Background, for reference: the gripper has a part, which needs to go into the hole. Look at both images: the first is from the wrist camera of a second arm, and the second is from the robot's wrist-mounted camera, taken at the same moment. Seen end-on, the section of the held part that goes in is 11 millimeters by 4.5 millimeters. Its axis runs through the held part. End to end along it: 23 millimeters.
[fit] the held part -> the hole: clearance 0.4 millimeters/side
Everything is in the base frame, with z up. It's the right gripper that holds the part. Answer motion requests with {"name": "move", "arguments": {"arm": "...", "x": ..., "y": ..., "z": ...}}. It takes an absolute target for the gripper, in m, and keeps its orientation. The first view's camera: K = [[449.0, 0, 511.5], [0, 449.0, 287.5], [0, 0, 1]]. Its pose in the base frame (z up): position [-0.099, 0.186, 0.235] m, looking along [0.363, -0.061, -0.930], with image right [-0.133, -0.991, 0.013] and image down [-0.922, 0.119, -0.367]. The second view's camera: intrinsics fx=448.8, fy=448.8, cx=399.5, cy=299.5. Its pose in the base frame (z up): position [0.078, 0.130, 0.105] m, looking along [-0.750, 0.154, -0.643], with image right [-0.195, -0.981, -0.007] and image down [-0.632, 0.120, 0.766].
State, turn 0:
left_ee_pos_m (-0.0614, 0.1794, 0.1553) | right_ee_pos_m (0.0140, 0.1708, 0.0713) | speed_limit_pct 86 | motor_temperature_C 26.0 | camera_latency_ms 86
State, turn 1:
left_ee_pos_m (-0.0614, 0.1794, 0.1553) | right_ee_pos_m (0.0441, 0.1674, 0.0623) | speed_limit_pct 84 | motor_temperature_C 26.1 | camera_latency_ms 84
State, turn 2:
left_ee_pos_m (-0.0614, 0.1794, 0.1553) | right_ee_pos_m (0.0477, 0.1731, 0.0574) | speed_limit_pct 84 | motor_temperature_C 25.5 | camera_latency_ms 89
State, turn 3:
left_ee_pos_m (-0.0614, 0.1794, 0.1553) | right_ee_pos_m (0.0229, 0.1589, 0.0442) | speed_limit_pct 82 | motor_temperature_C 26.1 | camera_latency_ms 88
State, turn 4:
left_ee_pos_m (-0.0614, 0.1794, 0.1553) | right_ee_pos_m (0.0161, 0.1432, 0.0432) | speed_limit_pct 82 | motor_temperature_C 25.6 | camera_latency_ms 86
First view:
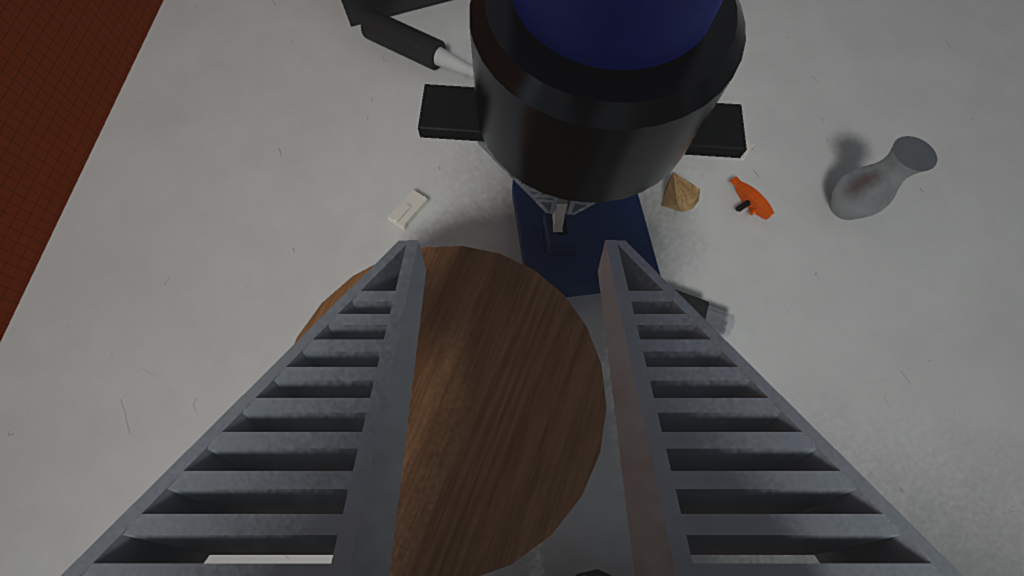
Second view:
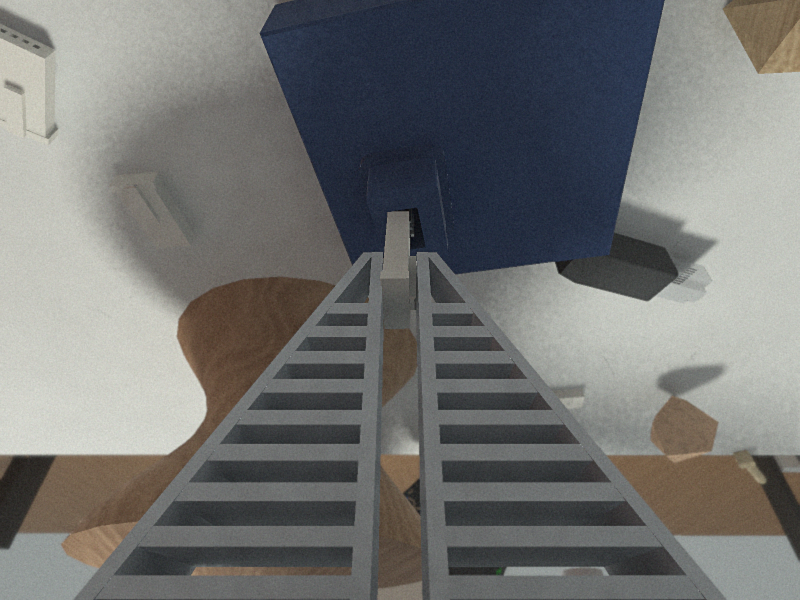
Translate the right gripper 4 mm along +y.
{"name": "move", "arguments": {"arm": "right", "x": 0.0161, "y": 0.1472, "z": 0.0432}}
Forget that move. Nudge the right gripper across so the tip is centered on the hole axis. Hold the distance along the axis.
{"name": "move", "arguments": {"arm": "right", "x": 0.0157, "y": 0.1409, "z": 0.0432}}
